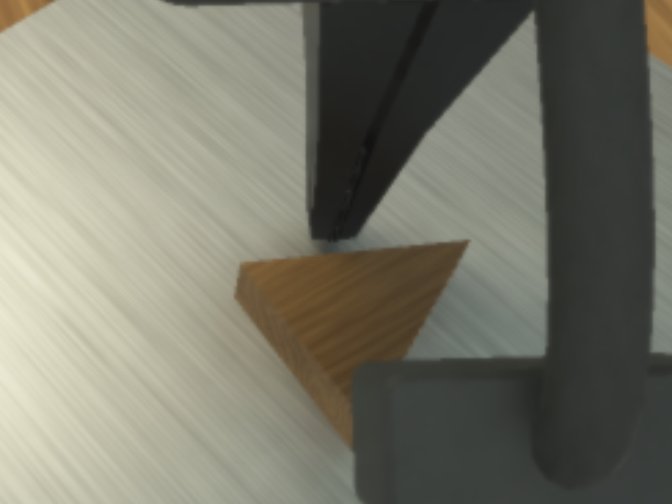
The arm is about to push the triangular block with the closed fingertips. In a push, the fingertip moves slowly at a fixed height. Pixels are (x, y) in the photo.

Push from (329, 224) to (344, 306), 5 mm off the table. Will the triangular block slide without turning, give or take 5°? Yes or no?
Yes
